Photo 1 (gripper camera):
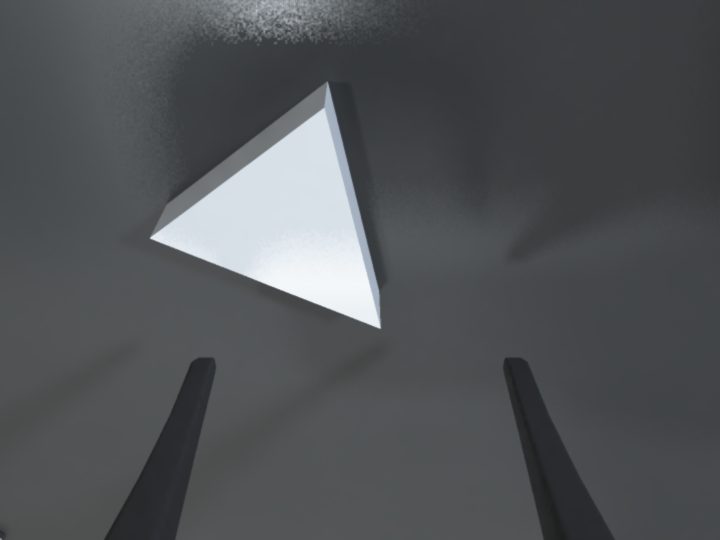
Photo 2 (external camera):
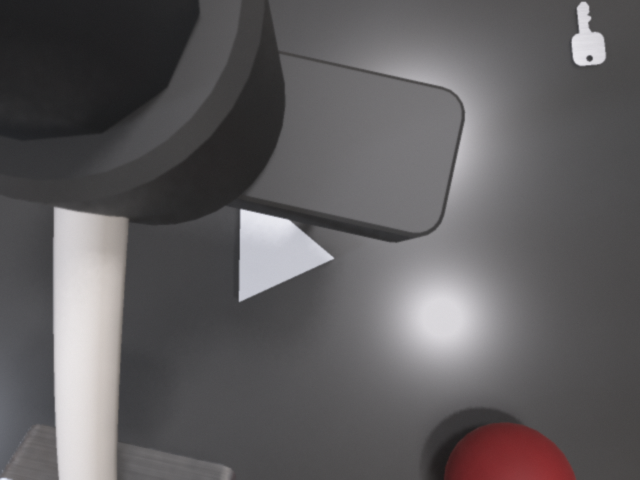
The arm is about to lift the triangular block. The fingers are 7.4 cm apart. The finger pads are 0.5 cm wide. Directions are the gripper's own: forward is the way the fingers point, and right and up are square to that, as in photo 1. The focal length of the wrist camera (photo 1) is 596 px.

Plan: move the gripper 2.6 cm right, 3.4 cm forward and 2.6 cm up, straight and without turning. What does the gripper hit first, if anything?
The triangular block

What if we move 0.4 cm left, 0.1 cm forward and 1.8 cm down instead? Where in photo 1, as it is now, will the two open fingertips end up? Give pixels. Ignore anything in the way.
(210, 405) and (477, 405)

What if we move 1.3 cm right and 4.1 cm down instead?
(278, 460) and (526, 460)

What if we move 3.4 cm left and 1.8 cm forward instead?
(109, 316) and (371, 316)

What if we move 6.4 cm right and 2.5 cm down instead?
(456, 424) and (719, 424)
